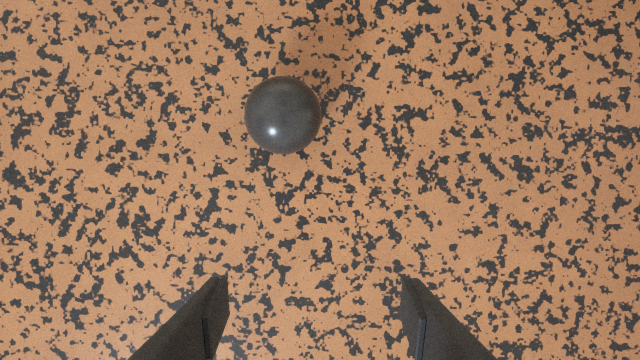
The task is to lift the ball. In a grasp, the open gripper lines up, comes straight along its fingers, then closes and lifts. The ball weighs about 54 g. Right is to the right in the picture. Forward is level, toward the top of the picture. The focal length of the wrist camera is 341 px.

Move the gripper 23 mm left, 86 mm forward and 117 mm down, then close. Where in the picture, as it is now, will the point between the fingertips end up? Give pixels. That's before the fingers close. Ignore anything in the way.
(282, 114)

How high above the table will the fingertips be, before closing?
34 mm

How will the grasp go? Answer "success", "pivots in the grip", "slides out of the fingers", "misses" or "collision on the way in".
success
